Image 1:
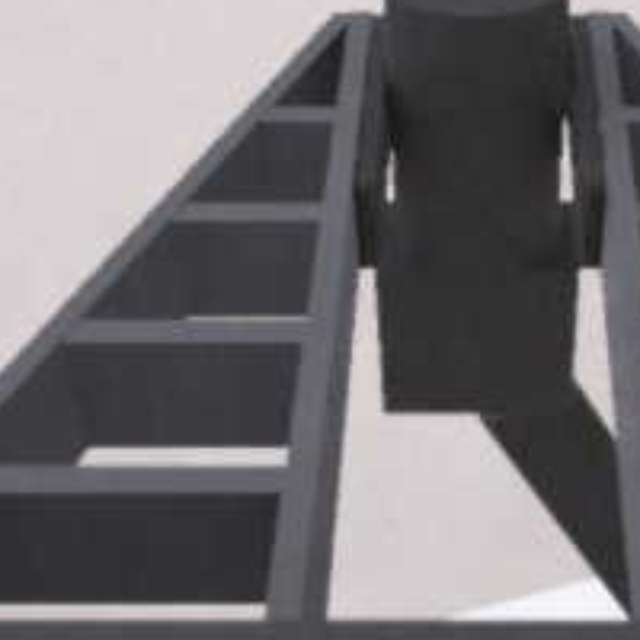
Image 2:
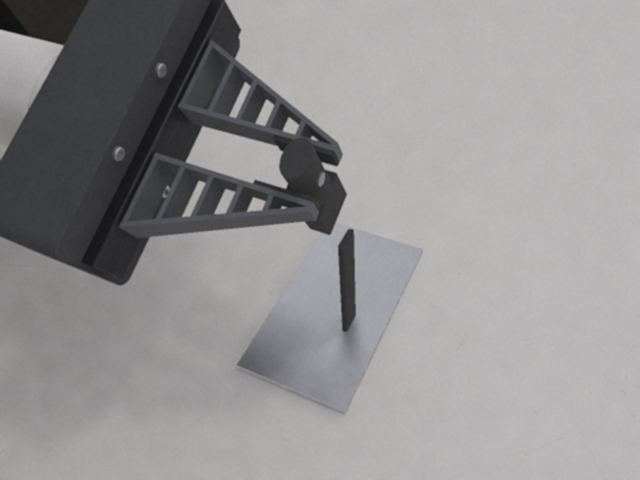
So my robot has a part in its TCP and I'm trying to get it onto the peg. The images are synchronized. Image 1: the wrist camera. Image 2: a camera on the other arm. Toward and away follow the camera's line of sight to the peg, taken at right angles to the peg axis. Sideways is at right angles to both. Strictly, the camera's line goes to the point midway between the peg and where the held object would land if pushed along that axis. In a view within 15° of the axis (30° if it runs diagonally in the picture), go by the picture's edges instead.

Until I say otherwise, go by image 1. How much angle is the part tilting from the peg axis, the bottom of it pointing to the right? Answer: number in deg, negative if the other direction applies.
-23

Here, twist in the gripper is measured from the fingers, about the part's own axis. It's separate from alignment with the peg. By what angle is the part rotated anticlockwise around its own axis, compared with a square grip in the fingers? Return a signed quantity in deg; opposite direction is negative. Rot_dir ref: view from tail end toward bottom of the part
0

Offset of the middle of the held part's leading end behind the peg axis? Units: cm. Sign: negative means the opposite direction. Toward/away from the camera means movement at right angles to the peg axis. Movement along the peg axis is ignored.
-0.66

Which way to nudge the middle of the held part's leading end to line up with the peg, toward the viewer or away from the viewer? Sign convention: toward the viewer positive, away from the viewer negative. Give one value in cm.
-0.66
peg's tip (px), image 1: (527, 400)
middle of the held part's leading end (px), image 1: (477, 378)
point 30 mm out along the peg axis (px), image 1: (402, 223)
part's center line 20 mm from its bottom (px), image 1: (477, 234)
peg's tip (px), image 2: (346, 238)
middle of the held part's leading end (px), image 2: (328, 211)
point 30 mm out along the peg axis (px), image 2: (344, 184)
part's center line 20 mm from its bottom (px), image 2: (316, 191)
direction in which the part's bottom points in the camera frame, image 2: [0.23, 0.31, 0.92]
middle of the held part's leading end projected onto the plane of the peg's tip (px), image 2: (329, 234)
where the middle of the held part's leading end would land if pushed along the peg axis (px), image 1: (532, 453)

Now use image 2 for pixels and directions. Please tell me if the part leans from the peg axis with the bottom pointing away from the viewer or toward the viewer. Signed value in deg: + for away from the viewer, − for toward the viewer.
23

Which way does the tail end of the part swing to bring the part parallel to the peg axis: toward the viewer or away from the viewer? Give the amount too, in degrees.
23° away
